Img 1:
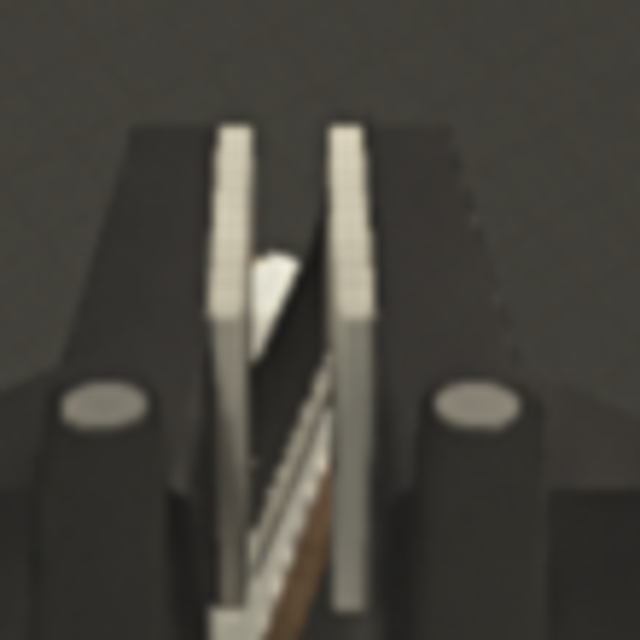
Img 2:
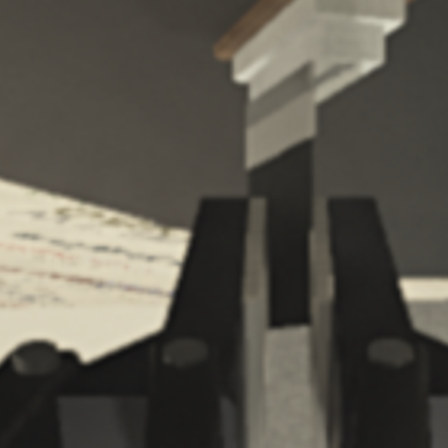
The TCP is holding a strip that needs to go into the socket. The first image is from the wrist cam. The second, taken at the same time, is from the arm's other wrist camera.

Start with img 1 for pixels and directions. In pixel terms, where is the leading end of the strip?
[306, 450]

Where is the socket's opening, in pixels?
[254, 419]

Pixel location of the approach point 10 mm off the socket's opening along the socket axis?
[253, 365]

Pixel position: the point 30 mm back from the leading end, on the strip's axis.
[308, 274]

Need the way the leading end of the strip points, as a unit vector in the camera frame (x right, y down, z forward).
[0.00, 0.51, 0.86]

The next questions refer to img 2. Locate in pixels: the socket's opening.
[310, 87]

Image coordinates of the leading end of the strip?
[278, 83]

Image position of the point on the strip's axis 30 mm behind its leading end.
[278, 296]

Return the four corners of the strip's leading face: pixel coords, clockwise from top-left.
[247, 103], [308, 61], [313, 61], [252, 103]

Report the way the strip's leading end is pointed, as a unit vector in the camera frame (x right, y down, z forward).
[0.00, -1.00, 0.07]

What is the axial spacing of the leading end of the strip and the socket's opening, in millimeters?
0 mm

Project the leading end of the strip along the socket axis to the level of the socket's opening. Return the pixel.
[278, 82]

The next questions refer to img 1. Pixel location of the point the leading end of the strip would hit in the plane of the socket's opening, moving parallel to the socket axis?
[306, 452]

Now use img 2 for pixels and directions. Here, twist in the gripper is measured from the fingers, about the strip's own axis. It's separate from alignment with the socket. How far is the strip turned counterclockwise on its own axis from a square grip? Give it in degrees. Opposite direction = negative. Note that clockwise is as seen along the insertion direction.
-20

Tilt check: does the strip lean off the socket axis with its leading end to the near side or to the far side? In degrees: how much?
0°

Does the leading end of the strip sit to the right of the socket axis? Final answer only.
No

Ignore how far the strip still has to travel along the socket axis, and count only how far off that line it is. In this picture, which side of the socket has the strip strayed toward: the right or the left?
It has strayed toward the left.

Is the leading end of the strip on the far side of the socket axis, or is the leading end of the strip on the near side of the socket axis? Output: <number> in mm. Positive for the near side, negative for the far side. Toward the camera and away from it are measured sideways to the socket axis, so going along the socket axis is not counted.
3

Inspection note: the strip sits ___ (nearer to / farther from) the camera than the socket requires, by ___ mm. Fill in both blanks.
Nearer to, 3 mm

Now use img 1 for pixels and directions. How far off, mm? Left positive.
-5 mm

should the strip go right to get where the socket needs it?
no
